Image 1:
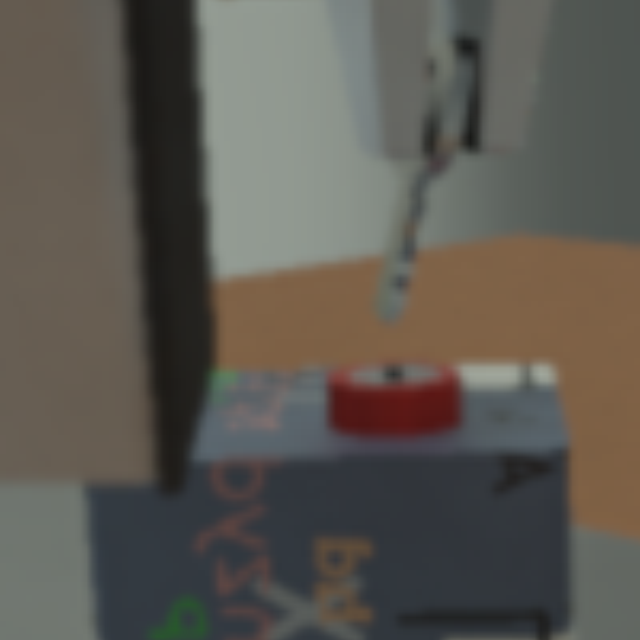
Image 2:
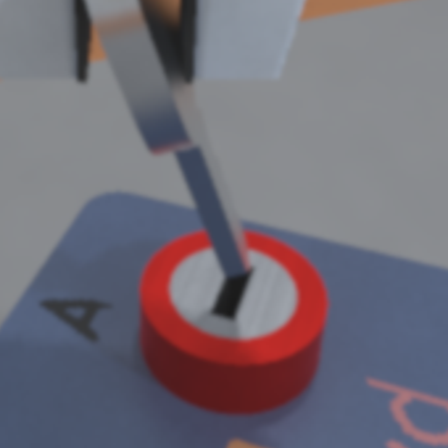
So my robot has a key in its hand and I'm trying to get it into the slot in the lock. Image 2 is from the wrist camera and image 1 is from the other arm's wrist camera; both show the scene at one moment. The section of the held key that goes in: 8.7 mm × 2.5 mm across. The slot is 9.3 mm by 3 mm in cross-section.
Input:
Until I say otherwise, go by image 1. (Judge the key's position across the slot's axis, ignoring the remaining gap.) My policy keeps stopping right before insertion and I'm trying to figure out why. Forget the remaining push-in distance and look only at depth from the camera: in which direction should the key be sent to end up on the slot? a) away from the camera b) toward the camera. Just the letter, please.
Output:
b
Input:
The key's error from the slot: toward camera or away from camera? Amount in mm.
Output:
Away from camera, 3.3 mm.
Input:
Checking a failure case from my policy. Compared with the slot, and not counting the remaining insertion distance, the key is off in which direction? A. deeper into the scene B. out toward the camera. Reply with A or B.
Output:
A
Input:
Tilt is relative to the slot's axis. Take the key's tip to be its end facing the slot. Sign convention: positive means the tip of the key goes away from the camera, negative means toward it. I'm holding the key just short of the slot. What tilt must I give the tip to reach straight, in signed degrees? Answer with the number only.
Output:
14
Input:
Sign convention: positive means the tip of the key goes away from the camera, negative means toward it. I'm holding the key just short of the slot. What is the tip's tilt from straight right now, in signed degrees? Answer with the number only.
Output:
-14
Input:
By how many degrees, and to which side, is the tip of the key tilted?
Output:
14° to the left
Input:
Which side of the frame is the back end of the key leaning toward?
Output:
Right
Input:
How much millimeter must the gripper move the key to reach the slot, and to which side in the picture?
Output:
0.9 mm to the right
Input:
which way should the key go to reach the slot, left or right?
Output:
right
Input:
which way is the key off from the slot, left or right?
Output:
left
